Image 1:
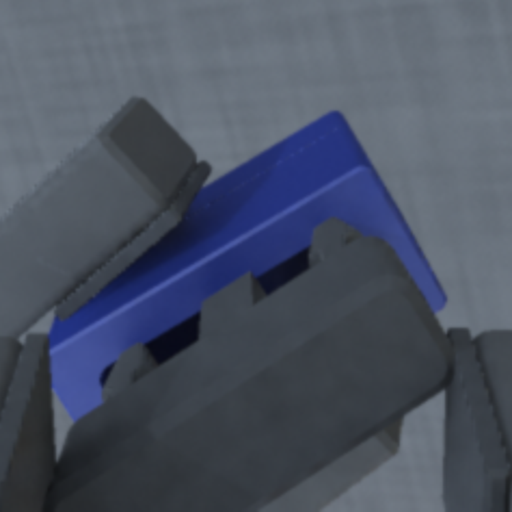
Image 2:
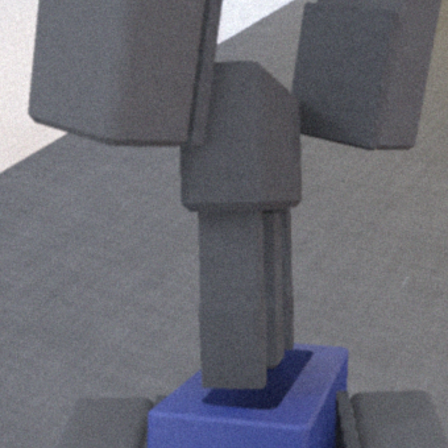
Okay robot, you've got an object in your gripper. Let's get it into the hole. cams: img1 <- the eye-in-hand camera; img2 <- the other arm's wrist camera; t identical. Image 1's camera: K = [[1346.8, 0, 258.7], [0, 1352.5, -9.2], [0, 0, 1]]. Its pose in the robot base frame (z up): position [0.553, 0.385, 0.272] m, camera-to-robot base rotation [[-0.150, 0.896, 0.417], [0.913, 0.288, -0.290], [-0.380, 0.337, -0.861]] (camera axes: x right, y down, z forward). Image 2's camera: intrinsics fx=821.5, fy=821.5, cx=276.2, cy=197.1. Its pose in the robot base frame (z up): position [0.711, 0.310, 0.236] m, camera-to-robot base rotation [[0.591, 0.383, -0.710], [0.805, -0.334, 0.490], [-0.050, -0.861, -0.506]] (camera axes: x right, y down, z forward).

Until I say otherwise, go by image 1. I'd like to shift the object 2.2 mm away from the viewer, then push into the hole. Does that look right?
No. Swing the object's back end 4° away from the viewer, pivoting on its leading end. Then make that move, and push it straight in.
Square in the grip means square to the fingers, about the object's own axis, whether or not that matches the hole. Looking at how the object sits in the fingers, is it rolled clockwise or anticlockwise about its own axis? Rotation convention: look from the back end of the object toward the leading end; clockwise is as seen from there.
anticlockwise
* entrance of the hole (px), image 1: (243, 332)
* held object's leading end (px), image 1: (245, 314)
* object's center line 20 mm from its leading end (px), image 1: (247, 373)
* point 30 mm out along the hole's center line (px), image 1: (252, 459)
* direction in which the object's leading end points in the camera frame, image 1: [-0.02, -0.02, 1.00]
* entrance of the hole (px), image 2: (264, 373)
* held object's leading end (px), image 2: (253, 364)
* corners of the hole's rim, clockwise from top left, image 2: (197, 404), (257, 346), (315, 350), (275, 411)
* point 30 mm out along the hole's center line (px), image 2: (273, 139)
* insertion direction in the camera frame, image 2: [-0.04, 1.00, 0.03]
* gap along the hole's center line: 0.7 mm
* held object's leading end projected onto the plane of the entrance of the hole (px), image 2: (253, 370)
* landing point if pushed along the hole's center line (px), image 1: (244, 311)
